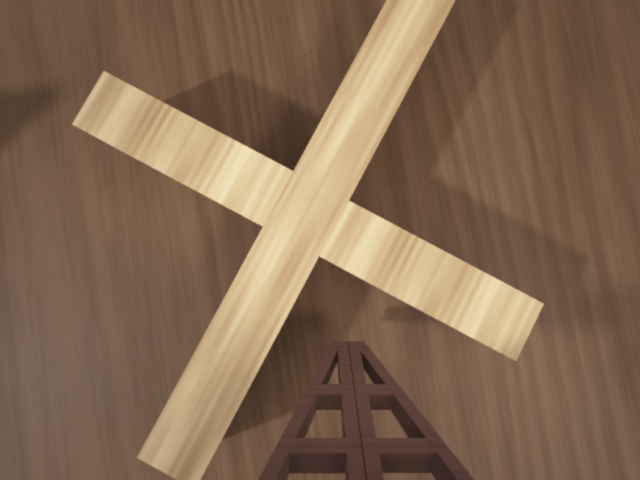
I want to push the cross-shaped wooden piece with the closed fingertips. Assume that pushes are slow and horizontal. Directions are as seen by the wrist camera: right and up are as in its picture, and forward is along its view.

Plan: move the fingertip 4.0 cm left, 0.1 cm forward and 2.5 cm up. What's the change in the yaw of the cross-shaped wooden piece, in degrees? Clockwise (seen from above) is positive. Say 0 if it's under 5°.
20

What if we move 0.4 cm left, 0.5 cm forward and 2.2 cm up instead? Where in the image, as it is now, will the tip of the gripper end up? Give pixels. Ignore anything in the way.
[332, 274]
